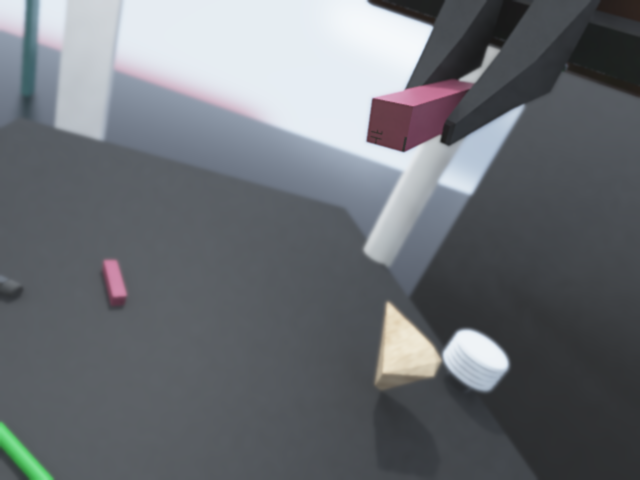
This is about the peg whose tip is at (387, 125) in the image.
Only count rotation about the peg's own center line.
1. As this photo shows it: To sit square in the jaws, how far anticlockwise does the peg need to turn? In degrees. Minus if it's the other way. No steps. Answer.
-11

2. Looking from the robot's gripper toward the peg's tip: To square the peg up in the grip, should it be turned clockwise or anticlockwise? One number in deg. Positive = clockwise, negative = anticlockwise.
-11
